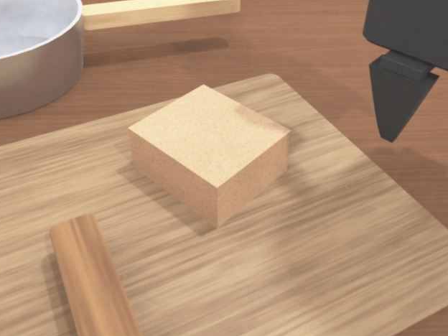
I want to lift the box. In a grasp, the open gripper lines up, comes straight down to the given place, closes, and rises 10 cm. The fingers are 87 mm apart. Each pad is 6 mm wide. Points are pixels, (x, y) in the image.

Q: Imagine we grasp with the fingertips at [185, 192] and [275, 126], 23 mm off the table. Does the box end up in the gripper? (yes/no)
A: yes
